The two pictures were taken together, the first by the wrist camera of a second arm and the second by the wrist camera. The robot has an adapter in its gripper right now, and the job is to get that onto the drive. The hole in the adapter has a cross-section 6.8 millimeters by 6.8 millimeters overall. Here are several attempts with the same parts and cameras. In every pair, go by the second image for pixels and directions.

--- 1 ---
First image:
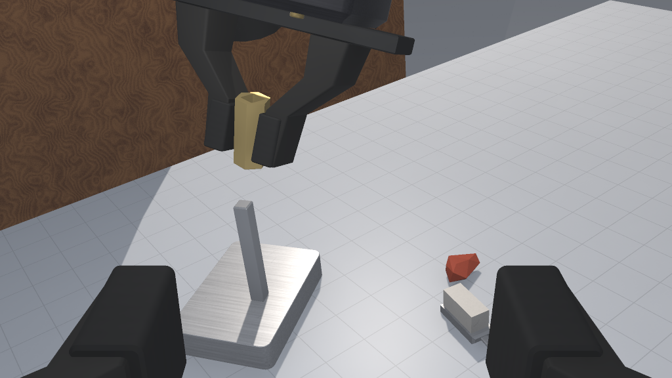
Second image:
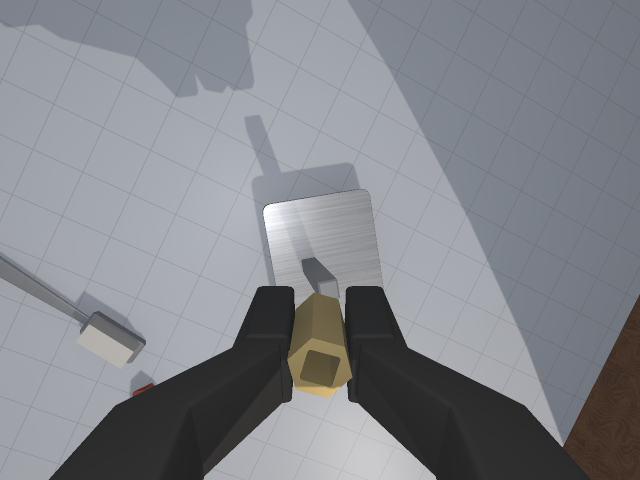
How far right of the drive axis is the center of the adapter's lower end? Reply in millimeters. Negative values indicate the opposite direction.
-6

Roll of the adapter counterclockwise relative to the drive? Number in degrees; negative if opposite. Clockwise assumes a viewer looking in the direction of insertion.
-25

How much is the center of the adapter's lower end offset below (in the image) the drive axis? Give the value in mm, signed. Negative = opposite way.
2

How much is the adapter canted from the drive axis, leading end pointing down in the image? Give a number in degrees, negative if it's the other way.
-6
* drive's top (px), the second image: (329, 290)
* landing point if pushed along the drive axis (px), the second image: (310, 298)

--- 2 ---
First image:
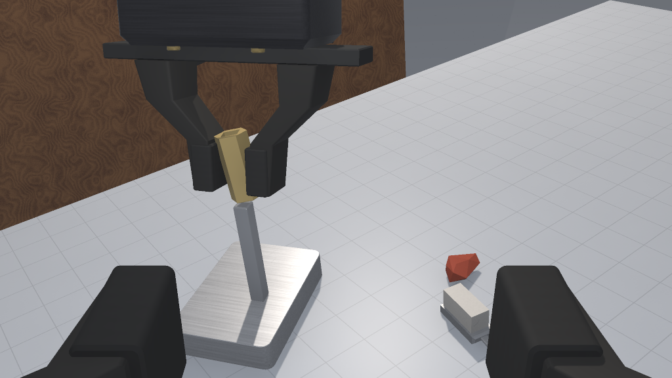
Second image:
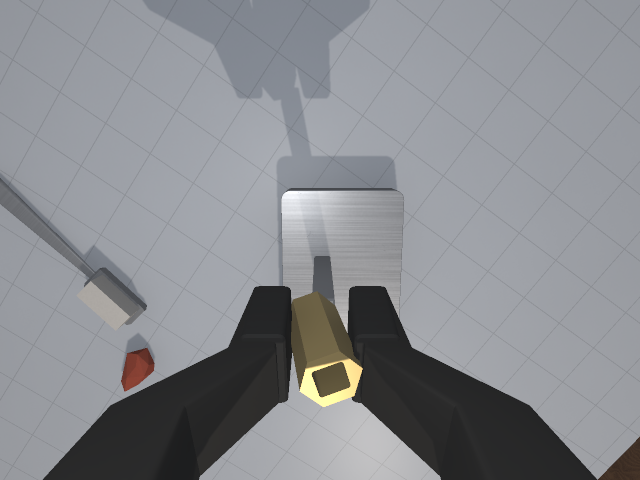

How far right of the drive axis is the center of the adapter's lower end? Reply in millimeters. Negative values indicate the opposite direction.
-3

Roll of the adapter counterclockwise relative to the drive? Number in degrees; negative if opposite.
17

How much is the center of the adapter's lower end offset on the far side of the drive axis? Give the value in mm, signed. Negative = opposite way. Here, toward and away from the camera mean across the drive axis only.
-1

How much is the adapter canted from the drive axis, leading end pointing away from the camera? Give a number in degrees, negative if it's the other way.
-7
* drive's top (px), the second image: (323, 310)
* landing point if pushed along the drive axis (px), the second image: (311, 307)

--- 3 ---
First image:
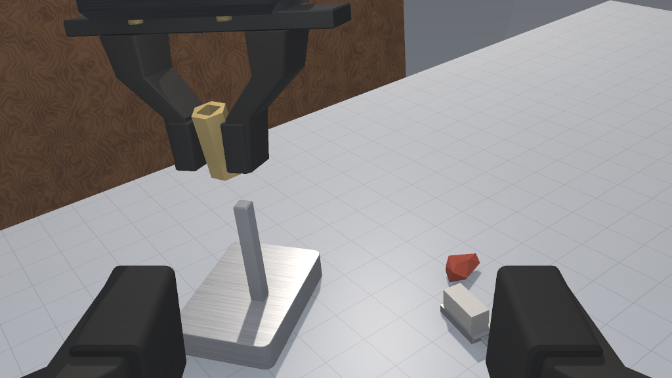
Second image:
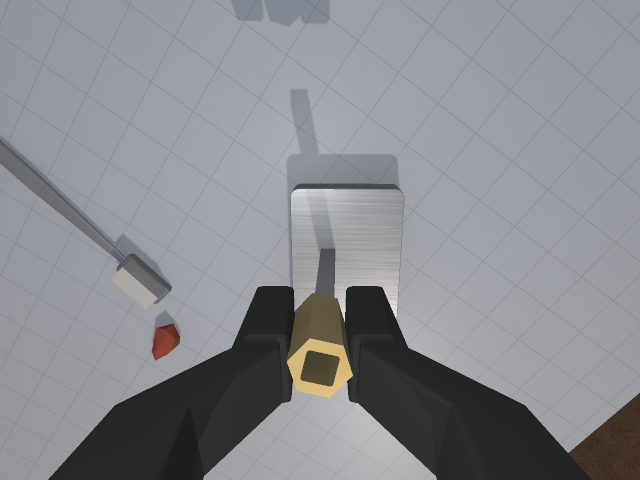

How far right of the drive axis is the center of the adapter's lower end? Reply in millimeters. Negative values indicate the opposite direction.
-1

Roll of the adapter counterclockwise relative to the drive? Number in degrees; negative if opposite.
-13

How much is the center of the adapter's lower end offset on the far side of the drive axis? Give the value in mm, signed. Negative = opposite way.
-8

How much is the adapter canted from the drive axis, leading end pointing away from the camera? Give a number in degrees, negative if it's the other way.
6
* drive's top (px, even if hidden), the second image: (324, 307)
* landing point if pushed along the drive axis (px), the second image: (322, 285)

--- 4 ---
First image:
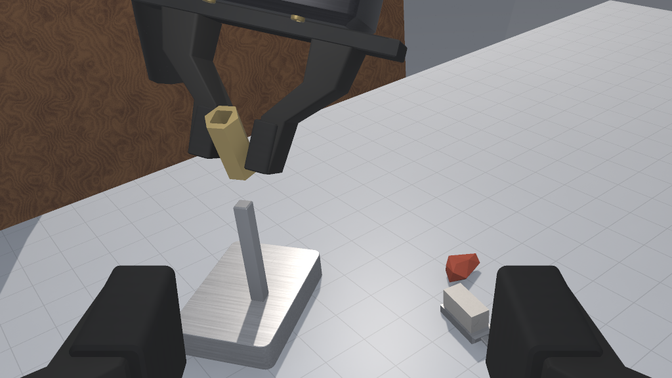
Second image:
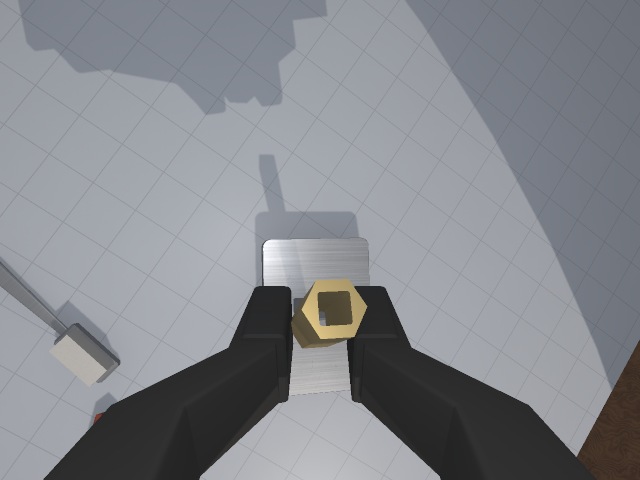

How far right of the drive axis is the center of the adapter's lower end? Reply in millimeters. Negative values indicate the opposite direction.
-6

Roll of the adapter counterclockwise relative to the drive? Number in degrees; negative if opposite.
0

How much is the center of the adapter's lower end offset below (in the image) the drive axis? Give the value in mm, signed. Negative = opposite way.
-5

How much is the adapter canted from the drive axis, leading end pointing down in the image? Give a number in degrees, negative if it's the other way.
18
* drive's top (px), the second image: (322, 328)
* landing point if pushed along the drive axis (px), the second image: (302, 312)

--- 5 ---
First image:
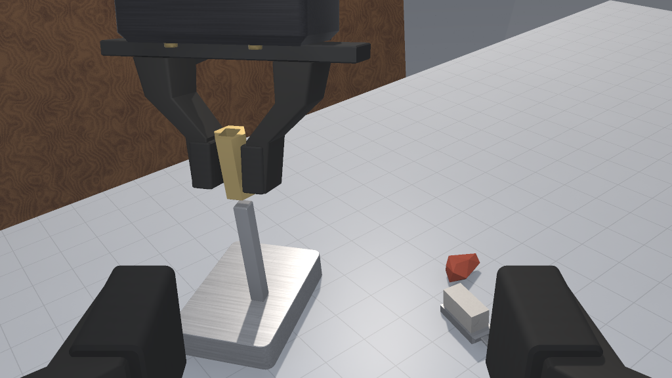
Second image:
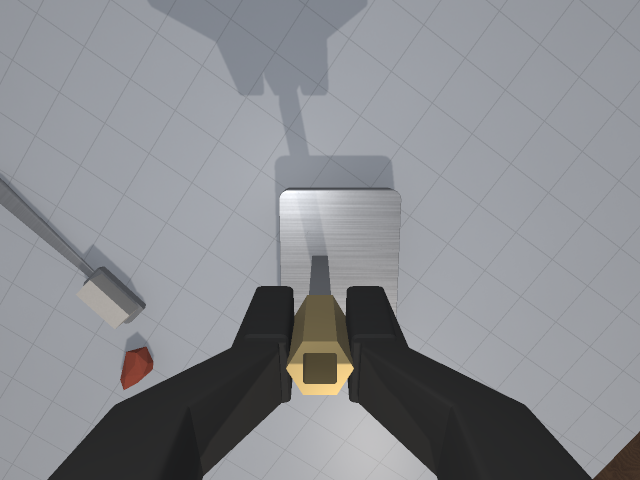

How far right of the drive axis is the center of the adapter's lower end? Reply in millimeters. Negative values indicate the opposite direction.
0

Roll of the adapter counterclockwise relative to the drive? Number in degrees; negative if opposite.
0

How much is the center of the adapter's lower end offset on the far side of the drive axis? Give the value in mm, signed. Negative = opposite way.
0

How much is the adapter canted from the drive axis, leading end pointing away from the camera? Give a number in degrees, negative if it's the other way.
0
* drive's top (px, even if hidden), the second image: (319, 308)
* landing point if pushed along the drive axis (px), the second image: (319, 308)
